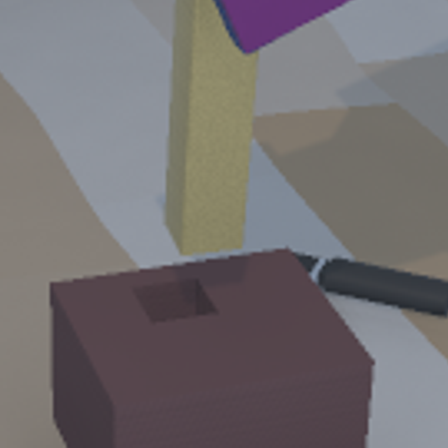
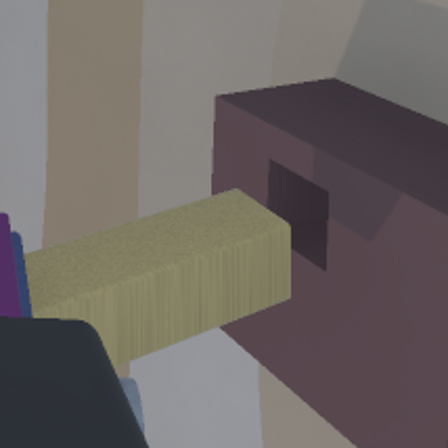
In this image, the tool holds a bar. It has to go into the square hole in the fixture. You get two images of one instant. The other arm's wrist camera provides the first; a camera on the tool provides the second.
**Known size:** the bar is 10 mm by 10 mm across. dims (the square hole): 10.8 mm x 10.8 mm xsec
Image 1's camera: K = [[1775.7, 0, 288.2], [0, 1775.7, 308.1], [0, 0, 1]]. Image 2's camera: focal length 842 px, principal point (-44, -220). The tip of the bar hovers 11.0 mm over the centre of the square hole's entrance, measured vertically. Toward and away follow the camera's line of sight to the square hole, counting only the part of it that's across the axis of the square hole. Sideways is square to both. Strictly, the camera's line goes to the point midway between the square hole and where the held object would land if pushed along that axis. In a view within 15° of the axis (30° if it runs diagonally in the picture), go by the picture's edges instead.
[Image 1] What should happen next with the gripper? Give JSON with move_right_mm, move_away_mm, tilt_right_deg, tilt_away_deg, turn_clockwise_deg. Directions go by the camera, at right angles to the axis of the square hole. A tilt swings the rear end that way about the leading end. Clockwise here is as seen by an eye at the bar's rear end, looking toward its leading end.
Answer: {"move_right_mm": -4.2, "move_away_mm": -1.8, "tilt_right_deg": -2, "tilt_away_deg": 4, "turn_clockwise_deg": -2}
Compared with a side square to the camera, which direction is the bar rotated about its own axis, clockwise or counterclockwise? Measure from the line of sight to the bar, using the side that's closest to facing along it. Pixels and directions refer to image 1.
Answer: counterclockwise
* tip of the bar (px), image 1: (203, 234)
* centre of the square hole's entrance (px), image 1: (174, 300)
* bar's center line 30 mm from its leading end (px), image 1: (214, 60)
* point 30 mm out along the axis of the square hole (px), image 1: (178, 126)
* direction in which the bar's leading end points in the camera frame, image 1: [-0.08, 0.81, 0.58]
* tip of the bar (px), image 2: (261, 241)
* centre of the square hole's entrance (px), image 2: (296, 212)
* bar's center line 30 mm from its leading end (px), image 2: (65, 310)
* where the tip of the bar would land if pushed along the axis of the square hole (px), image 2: (322, 226)
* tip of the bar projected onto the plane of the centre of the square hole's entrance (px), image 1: (201, 294)
